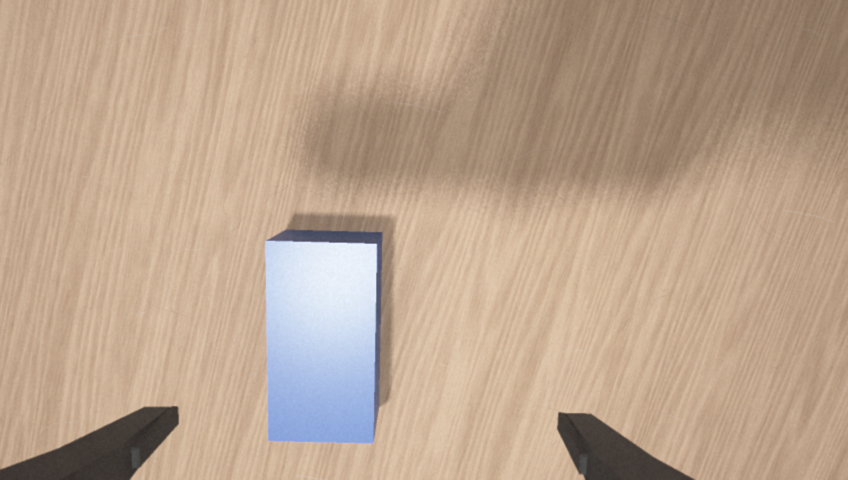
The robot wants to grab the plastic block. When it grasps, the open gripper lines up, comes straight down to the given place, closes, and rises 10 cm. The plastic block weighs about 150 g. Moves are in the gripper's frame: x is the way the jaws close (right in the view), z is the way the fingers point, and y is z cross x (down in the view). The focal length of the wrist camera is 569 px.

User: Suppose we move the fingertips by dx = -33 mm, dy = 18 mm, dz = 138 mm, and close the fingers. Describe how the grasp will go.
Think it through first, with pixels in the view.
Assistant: Open fingertips: (235, 313) and (410, 316)
Their height above the table: 28 mm
Way in: clear.
The fingers overlap it by 9 mm from their tips.
Width at the pads: 47 mm
Once gripped, the pads press on it head-on.
Weight: about 150 g
Center of mass: (327, 332), 11 mm horizontally from the middle of where it's gripped
The pads can hold that.
Answer: It's held firmly, and lifts cleanly.

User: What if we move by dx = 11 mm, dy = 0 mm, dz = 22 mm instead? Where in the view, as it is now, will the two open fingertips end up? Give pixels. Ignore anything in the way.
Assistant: (261, 375) and (581, 380)
